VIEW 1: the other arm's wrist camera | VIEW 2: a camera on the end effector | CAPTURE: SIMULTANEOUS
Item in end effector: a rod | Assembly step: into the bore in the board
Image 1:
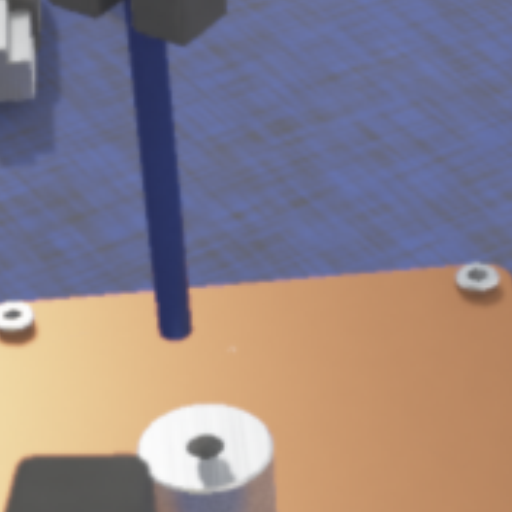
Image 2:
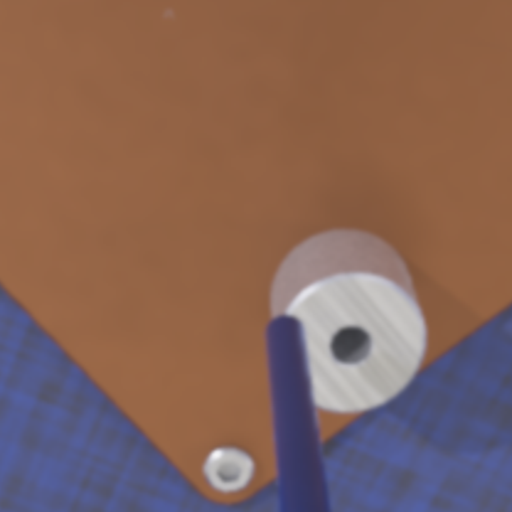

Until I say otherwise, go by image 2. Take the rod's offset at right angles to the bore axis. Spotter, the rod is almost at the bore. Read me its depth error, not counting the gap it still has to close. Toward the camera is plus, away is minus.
+7.1 mm

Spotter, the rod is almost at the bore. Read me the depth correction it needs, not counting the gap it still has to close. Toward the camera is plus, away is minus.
-7.1 mm

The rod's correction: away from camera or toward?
Away from the camera.

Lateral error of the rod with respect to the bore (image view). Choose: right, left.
Left

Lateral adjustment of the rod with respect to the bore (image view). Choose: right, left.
Right

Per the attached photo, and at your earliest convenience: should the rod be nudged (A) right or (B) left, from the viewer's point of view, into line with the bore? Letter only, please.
A
